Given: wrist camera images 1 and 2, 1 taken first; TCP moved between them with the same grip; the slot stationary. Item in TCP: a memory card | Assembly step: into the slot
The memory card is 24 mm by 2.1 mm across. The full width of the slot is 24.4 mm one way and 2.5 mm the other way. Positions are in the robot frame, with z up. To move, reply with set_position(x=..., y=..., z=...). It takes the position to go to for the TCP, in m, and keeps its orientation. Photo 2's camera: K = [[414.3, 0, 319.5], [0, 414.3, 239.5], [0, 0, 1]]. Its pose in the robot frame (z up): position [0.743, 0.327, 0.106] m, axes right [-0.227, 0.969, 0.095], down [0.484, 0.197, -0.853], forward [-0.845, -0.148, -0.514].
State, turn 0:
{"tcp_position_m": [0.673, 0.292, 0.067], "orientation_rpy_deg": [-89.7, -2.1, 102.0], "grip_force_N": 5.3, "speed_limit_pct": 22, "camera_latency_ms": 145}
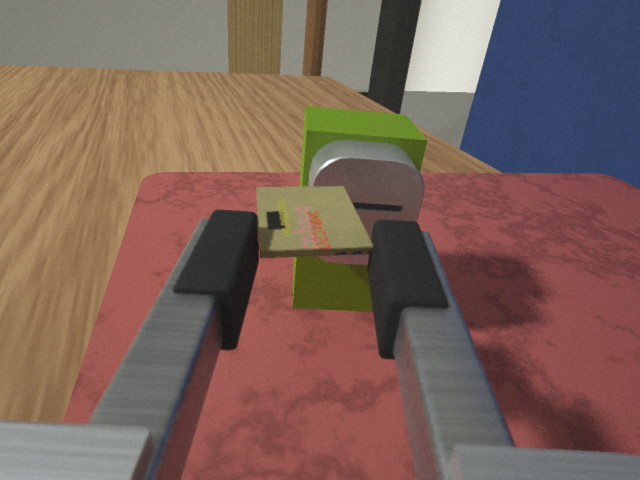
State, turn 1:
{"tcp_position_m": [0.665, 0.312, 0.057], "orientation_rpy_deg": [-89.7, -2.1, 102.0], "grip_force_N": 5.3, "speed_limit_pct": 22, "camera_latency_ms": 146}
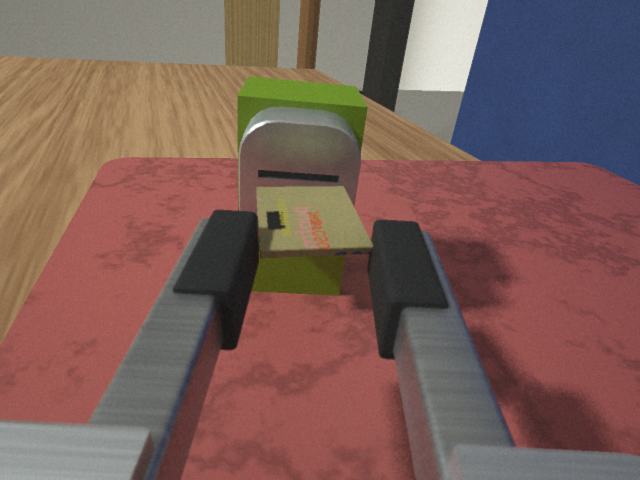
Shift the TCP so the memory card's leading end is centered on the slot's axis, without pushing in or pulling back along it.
set_position(x=0.665, y=0.312, z=0.056)
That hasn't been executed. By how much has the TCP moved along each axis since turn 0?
[-0.008, 0.020, -0.010]
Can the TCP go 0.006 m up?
set_position(x=0.665, y=0.312, z=0.063)
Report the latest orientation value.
[-89.7, -2.1, 102.0]
